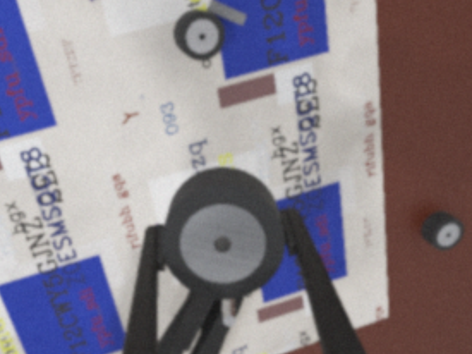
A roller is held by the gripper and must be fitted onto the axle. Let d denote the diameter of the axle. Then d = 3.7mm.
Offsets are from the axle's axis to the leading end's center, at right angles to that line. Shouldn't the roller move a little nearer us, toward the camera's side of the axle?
No
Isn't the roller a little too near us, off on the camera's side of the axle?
Yes
